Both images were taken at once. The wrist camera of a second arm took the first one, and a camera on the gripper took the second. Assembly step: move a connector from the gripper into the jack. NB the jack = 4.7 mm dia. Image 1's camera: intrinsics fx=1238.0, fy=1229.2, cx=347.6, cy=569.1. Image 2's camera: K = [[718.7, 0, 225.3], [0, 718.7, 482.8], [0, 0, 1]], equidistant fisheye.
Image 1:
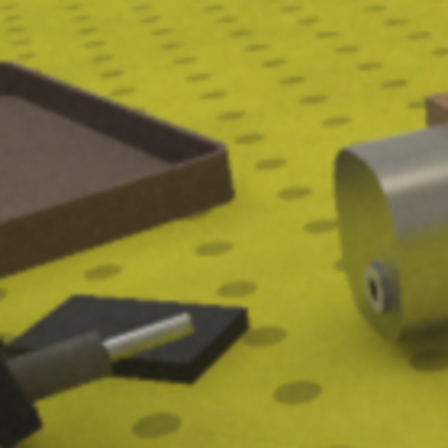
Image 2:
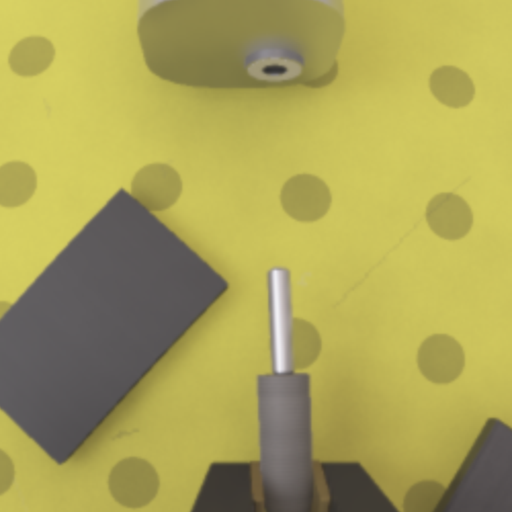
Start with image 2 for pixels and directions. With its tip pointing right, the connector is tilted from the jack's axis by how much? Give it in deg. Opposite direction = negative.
-1.9

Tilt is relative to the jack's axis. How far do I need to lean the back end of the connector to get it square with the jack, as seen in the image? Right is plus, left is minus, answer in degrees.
-1.9°

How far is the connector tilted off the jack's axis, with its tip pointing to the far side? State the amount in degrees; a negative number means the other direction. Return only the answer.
-4.0
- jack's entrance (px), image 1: [373, 288]
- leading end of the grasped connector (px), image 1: [191, 322]
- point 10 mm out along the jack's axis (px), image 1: [327, 300]
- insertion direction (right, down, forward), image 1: [0.93, -0.30, 0.23]
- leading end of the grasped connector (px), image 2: [278, 268]
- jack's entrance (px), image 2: [274, 69]
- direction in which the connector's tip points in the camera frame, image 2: [-0.05, -0.98, -0.20]
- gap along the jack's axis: 37.9 mm
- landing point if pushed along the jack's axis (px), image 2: [274, 63]
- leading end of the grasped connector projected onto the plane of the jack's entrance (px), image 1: [371, 276]

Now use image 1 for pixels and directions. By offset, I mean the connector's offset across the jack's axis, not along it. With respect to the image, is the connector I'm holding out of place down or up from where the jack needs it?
up

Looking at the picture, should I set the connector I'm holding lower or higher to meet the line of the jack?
lower
